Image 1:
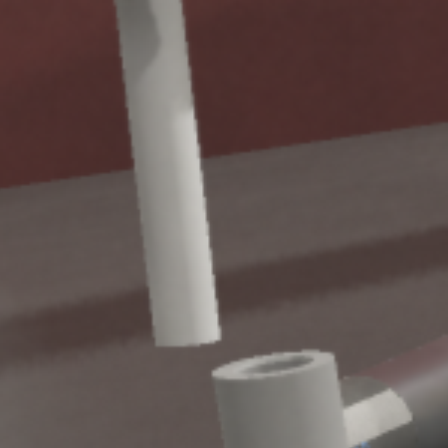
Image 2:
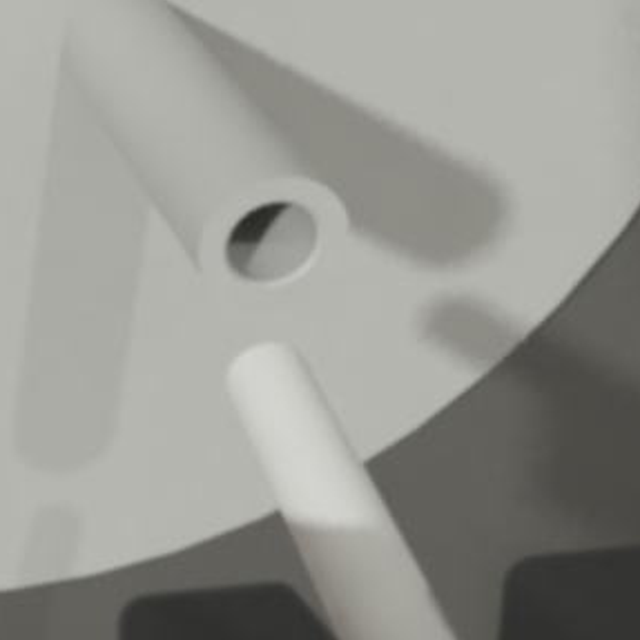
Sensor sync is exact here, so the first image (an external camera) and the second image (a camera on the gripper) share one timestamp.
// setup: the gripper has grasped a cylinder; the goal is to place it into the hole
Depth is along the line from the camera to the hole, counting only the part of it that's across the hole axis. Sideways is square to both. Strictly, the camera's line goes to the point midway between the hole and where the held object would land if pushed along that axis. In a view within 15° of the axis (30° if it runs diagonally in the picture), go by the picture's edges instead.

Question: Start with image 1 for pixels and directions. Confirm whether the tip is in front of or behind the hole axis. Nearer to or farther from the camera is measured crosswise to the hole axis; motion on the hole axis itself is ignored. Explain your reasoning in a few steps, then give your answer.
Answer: Image 1: tip at (187,342), hole at (272,364)
Image 2: tip at (267,377), hole at (273,244)
Let g be the gap along the axis, d the offset away from image 1's camera, and s the offset to the right in image 1
s ≈ -6.2 mm
In image 1 it looks 2.8 mm out along the axis: 0.98 g + 0.18 d = 2.8
In image 2 it looks -5.2 mm across the axis (right is positive): -0.99 d - 0.13 s = -5.2
Solving: g = 1.7 mm, d = 6.1 mm
So: Behind
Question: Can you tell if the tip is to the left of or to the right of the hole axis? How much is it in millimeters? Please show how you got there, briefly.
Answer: Tip at (187,342), hole at (272,364)
Gap along the axis ≈ 1.8 mm
Pushed straight in, it lands at (191,363)
Its miss has a component of 80.2 px to the left
Scale that way ≈ 12.89 px/mm
Offset = 80.2 / 12.89 = 6.2 mm
So: Left, 6.2 mm
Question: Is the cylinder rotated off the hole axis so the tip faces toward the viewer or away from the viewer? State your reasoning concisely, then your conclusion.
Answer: If it were straight, the cylinder would be seen about 80° from end-on
It's seen about 84° from end-on
Its rear end leans 84 - 80 = 4° away from the viewer, so its tip points toward the viewer
So: Toward
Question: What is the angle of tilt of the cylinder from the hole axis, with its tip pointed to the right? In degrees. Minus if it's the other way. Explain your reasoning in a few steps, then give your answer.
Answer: Tip at (187,342)
20 mm back along its center line: (159,97)
If it were straight, that would be at (146,100)
The difference has a component of 12.6 px to the right
At about 12.72 px/mm, that's 12.6 / 12.72 = 1.0 mm
Its rear end leans asin(1.0 / 20) = 3° that way, so its tip points to the left
So: -3
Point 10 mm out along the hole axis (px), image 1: (252,240)
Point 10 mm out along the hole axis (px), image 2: (335,325)
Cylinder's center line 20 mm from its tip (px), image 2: (366,577)
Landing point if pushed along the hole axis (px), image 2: (257,363)
